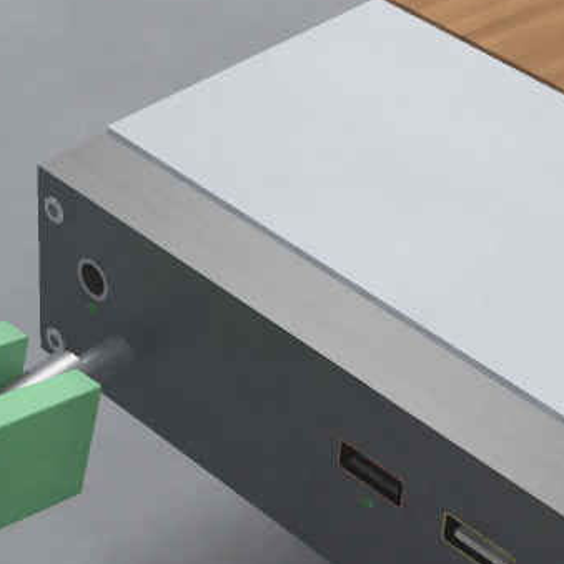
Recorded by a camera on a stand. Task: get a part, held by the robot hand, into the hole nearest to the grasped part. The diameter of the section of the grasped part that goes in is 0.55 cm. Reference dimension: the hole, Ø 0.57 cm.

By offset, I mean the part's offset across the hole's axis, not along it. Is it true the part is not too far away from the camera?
Yes

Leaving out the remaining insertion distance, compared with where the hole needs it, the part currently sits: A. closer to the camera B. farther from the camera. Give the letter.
A

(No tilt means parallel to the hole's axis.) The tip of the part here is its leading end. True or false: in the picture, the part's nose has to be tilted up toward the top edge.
False

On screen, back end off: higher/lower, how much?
Lower, 4°

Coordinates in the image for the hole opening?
(92, 279)

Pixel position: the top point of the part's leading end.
(118, 336)

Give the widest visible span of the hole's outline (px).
35

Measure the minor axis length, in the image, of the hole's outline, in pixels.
18

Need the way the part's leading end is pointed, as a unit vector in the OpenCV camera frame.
[0.74, -0.49, 0.46]

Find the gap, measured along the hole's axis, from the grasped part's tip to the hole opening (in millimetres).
2

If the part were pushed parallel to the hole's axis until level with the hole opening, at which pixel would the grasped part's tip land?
(134, 341)

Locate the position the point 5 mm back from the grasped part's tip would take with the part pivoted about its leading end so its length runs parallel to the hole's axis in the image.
(101, 359)
